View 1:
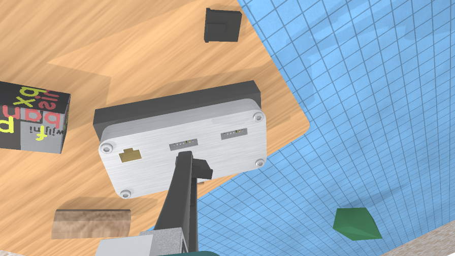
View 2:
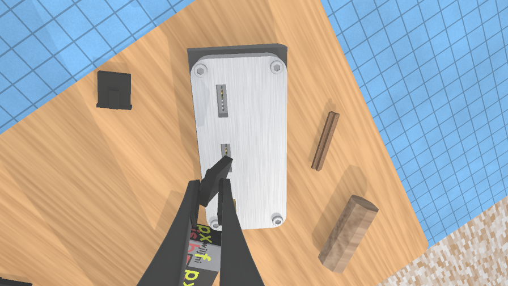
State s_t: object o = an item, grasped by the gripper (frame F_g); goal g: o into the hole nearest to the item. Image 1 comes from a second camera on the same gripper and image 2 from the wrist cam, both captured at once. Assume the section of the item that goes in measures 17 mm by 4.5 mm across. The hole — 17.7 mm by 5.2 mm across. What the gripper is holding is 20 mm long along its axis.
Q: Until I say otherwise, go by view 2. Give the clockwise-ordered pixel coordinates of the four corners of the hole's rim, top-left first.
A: (220, 144), (230, 143), (232, 172), (223, 172)

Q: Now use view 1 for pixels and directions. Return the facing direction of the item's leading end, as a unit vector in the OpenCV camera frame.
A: [-0.23, -0.16, 0.96]

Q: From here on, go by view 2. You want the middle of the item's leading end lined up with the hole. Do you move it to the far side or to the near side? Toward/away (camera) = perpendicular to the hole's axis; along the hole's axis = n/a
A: Far side

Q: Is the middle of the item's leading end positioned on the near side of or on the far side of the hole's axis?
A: Near side

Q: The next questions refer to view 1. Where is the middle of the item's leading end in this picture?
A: (190, 161)

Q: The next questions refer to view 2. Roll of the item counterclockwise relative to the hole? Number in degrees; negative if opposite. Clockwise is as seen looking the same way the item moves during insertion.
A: -22

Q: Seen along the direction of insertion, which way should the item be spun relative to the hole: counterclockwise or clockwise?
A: It should be spun counterclockwise.

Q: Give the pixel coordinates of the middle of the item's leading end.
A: (224, 170)

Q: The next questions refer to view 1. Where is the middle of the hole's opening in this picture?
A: (183, 144)

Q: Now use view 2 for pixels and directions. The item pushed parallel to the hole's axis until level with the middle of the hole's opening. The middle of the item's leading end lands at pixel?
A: (225, 155)

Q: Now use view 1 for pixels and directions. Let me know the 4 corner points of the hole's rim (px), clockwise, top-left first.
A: (168, 144), (197, 138), (198, 145), (170, 151)

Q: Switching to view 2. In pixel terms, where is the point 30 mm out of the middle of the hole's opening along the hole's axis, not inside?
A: (224, 185)

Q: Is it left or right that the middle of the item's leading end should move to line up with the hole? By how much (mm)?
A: Right, 0.5 mm

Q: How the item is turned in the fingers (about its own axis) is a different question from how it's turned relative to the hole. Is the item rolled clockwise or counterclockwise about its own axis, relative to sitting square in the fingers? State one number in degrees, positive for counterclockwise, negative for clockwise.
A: -22

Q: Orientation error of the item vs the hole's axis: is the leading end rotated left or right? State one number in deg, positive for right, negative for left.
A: 22

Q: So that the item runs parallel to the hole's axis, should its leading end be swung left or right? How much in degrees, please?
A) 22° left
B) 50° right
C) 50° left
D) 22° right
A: A

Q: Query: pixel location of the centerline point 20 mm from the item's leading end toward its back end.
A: (206, 188)

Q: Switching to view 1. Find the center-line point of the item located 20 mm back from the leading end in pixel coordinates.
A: (194, 172)

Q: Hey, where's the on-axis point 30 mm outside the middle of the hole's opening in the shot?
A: (189, 175)

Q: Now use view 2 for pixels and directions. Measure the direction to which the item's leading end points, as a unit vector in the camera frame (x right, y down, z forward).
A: [0.32, -0.33, 0.89]

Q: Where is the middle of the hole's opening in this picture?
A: (226, 158)

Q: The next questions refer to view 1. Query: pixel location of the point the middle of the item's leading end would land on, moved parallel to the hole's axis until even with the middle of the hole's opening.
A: (186, 143)

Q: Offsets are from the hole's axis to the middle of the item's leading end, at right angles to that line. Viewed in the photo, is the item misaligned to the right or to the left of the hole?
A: Right

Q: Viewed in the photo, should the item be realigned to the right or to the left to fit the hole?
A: Left
